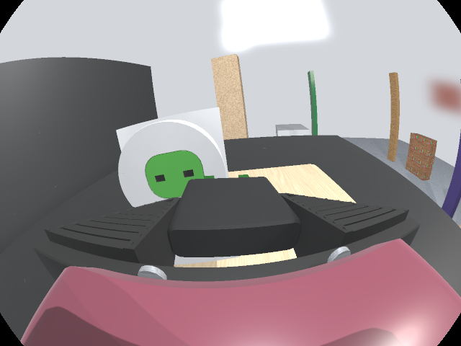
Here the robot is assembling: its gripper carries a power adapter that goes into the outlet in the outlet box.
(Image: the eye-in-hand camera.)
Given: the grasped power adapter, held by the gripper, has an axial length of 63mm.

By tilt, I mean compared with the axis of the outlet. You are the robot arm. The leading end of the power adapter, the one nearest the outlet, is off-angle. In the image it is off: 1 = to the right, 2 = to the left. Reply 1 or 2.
1

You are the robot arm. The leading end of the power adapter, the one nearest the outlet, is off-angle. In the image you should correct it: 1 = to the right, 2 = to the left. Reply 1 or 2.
2

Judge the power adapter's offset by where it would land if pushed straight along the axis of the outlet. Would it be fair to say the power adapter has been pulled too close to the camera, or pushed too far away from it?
pulled

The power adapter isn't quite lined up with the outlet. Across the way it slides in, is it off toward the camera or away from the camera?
toward

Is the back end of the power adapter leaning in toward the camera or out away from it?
toward

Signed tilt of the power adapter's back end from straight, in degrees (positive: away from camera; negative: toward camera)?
-2°

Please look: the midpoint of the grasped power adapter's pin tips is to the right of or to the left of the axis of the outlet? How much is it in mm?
36 mm right

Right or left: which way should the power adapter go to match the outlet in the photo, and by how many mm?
Left, 36 mm

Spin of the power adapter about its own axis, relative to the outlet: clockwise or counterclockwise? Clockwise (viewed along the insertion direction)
Clockwise
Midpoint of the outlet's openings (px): (173, 175)
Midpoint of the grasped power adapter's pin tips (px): (226, 177)
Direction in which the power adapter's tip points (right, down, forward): [-0.08, -0.31, 0.95]
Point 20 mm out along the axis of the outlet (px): (168, 188)
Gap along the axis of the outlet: 11 mm
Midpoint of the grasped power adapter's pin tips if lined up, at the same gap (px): (170, 182)
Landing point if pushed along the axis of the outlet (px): (224, 171)
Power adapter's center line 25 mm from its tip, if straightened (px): (231, 196)
